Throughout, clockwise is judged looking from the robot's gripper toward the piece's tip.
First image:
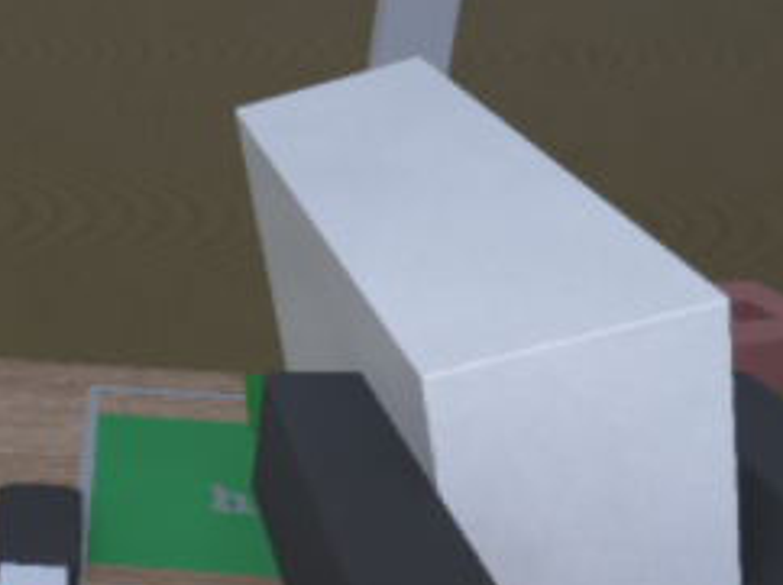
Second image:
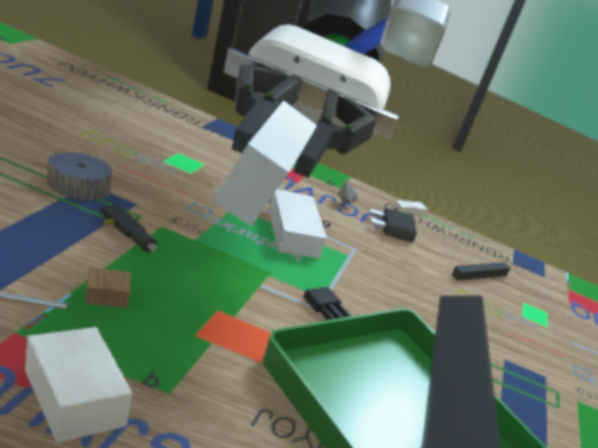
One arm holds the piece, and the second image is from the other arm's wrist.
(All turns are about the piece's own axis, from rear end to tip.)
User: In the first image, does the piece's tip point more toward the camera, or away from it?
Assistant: away
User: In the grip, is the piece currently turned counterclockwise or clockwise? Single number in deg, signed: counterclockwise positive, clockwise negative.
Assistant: +17
